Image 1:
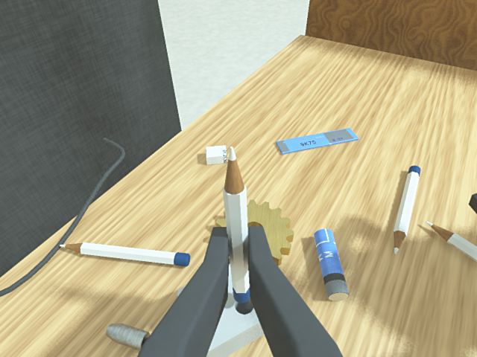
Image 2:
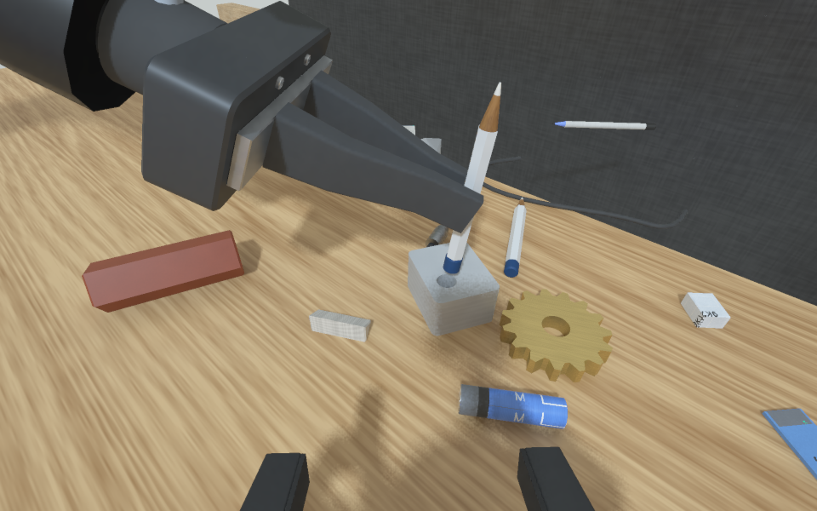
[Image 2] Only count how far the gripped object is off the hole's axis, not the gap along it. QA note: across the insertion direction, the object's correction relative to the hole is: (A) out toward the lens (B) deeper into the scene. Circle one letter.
A
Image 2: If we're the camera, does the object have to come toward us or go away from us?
toward us
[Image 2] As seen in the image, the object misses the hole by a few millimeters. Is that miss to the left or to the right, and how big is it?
To the right, 1.7 mm
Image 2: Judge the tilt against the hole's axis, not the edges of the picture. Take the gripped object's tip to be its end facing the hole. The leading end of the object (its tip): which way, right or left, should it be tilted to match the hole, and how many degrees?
Right, 6°
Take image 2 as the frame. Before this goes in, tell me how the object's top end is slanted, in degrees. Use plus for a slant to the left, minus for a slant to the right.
-6°
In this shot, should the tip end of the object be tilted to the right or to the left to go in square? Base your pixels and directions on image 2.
It should be tilted to the right.
